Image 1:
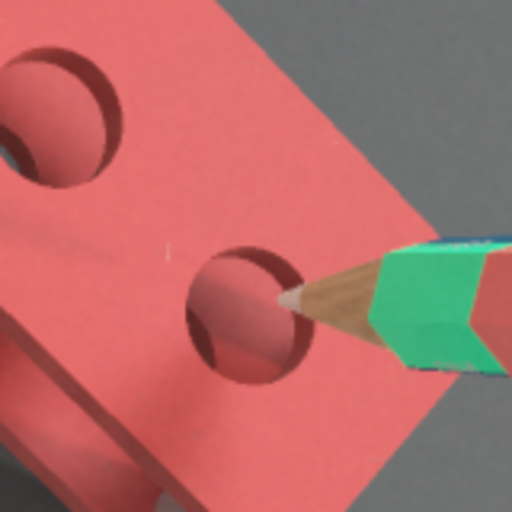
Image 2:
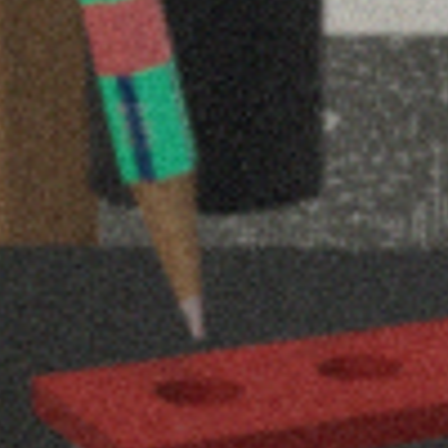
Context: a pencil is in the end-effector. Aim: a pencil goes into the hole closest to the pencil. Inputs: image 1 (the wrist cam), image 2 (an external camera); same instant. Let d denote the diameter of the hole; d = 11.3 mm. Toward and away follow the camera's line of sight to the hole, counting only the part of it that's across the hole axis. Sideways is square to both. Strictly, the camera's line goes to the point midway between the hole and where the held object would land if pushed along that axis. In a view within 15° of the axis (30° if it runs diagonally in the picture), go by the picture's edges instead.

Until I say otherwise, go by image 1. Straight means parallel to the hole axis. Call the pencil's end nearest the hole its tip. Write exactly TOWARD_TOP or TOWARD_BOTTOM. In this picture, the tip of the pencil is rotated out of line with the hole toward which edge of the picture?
TOWARD_TOP

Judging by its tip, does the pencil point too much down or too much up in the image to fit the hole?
up
